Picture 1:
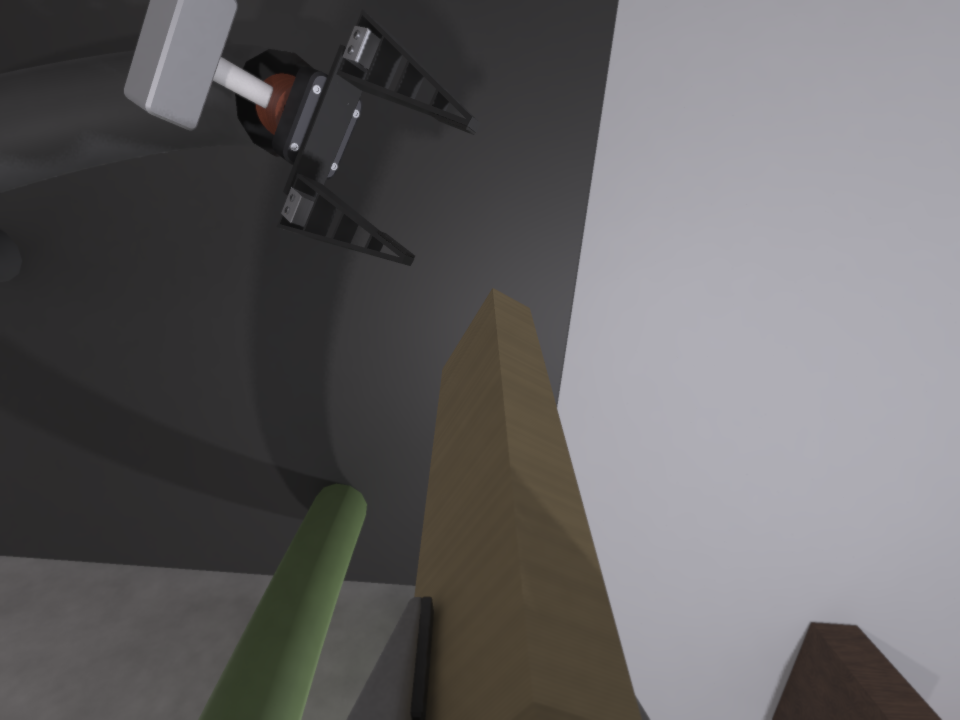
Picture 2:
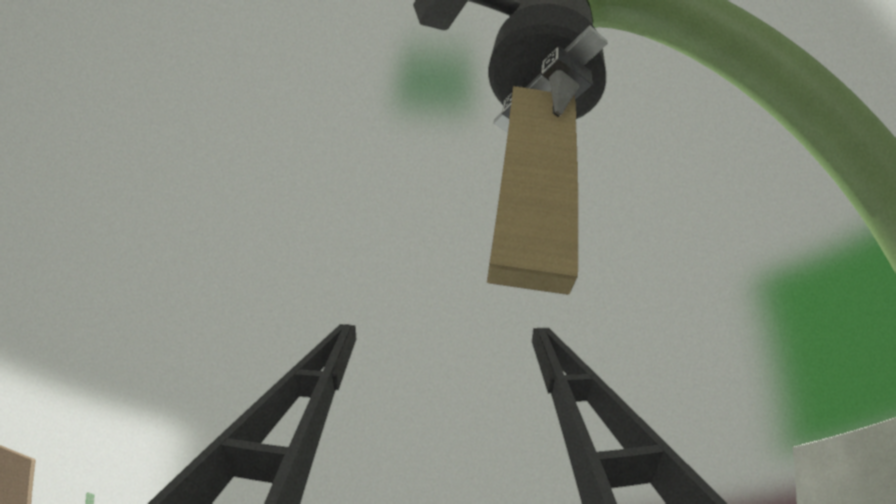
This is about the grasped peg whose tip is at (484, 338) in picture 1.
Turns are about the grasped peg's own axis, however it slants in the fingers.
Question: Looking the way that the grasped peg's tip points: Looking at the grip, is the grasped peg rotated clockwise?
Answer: yes

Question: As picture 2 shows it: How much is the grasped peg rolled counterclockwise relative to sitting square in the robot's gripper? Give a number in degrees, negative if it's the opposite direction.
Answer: +32
